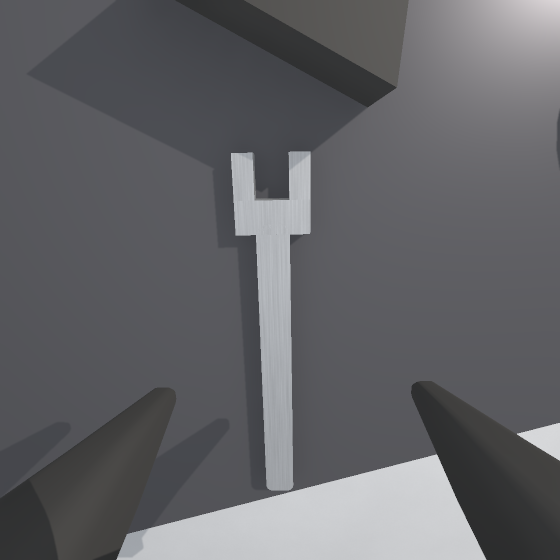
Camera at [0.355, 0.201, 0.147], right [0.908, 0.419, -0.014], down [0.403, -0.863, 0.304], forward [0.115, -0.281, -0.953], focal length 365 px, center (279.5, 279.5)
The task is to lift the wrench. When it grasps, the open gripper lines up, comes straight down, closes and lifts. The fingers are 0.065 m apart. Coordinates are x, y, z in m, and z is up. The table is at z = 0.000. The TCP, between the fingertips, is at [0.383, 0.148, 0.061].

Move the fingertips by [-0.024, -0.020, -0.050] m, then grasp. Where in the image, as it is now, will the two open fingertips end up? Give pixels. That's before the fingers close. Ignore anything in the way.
[140, 339] and [296, 334]

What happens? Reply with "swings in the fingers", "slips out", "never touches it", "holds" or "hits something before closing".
never touches it
